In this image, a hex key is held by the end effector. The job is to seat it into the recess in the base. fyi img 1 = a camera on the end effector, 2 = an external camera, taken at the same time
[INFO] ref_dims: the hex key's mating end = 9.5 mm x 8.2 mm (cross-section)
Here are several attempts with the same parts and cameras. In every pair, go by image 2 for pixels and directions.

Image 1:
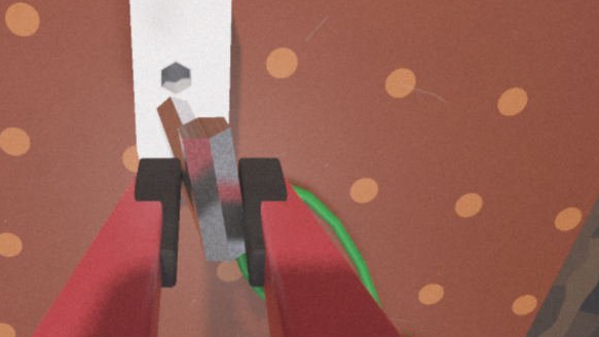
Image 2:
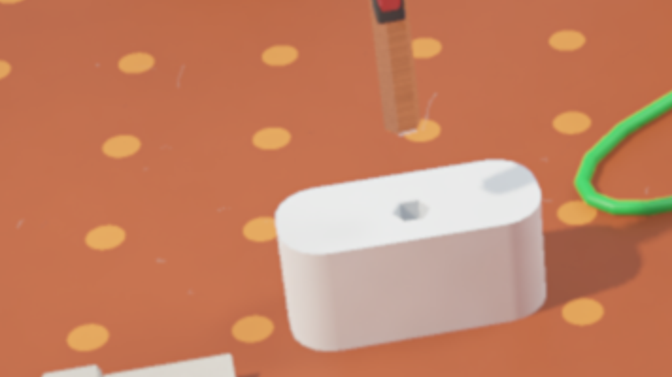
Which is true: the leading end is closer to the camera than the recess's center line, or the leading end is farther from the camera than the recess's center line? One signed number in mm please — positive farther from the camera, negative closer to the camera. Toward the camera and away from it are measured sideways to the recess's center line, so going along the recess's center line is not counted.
-2
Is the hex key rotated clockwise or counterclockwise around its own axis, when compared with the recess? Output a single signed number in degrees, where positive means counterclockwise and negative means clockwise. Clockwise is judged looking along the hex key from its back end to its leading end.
10
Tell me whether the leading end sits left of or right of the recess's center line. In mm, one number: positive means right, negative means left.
0
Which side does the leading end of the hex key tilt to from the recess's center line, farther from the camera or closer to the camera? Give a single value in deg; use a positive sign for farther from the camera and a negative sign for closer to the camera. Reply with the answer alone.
-7
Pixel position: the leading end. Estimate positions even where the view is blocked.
(403, 127)

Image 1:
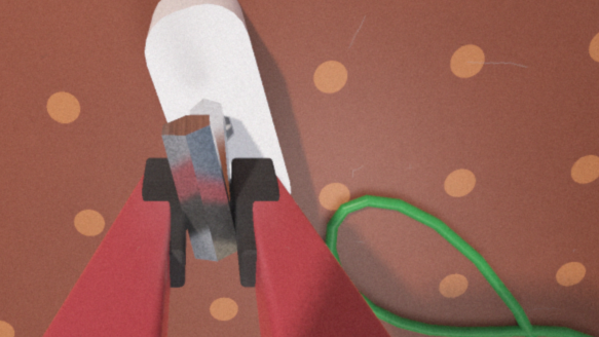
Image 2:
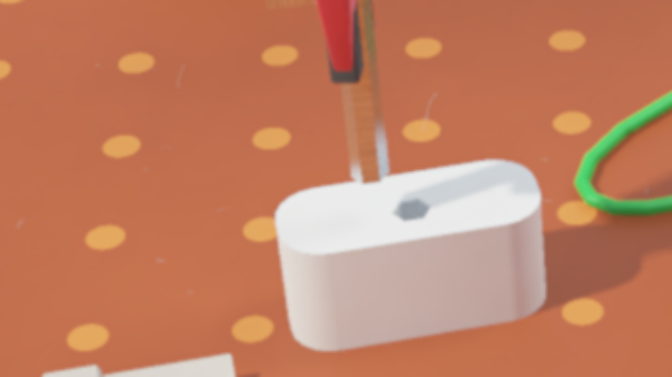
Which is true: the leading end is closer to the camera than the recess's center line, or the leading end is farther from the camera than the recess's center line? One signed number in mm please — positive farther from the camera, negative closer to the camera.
-1
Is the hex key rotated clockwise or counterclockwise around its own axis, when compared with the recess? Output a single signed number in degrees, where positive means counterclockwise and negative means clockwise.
-5
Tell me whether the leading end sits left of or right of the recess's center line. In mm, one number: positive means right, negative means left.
-10
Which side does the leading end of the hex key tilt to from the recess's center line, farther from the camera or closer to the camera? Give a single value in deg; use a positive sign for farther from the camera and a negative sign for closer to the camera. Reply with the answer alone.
0
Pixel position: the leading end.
(370, 176)
